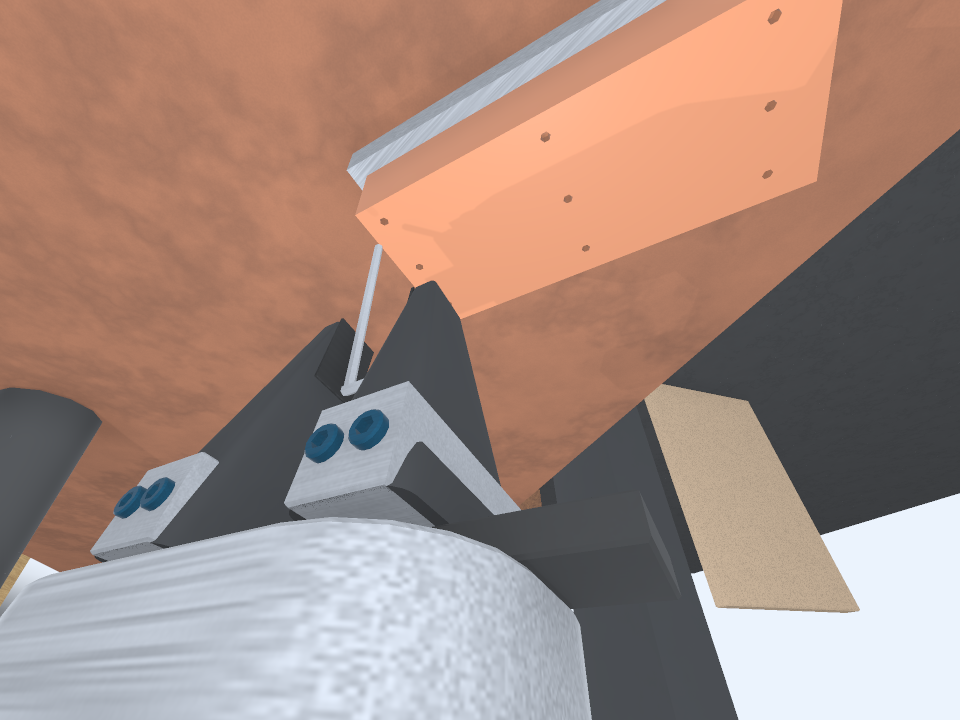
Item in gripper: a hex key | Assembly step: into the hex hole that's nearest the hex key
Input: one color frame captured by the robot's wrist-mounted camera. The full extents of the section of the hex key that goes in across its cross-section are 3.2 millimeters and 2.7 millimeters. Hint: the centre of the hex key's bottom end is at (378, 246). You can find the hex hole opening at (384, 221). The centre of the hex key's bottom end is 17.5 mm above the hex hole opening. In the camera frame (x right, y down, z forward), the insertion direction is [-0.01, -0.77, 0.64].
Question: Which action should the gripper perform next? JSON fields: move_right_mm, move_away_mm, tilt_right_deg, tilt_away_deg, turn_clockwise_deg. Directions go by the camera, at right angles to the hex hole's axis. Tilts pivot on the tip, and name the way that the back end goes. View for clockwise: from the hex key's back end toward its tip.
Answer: {"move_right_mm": 0.0, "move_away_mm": 0.0, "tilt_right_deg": 0, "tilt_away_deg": 0, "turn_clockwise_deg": 0}
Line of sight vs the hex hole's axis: 34°
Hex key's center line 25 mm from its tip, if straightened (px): (369, 289)
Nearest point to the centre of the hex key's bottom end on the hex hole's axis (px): (378, 246)
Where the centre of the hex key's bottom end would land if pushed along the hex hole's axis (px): (384, 221)
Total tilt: 0°
